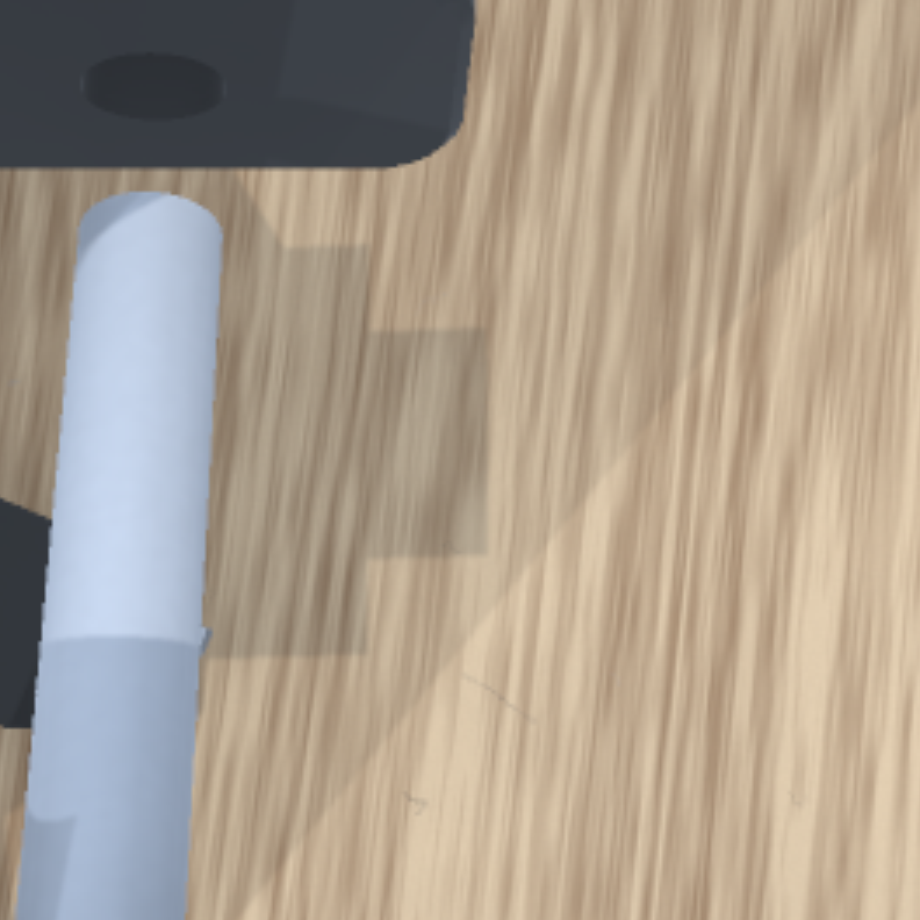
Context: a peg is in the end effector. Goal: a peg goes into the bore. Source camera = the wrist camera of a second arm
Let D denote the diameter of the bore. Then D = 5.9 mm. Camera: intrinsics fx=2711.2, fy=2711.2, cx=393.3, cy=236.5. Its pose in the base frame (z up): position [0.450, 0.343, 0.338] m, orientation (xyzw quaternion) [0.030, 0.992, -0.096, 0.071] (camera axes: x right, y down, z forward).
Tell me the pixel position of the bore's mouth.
(153, 87)

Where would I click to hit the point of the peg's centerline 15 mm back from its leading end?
(126, 570)

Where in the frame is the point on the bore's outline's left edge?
(79, 85)

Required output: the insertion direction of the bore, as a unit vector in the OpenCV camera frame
[-0.01, -0.91, 0.41]

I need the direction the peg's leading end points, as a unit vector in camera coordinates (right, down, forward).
[0.01, -0.81, 0.58]

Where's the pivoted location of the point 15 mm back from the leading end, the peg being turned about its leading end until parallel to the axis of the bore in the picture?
(140, 603)

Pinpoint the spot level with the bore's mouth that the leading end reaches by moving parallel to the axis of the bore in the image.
(154, 88)

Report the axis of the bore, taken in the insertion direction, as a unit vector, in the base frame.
[0.00, -0.98, -0.22]

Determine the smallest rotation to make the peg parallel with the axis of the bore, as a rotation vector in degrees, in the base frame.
[-12, 0, -1]

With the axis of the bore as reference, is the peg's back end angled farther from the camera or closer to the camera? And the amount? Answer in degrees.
12 degrees closer

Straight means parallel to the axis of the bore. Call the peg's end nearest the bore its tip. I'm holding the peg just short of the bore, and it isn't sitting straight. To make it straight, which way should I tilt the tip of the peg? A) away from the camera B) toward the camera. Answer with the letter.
B

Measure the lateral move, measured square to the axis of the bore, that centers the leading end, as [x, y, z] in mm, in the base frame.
[0.0, 0.0, 0.1]

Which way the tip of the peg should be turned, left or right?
It should be turned to the left.
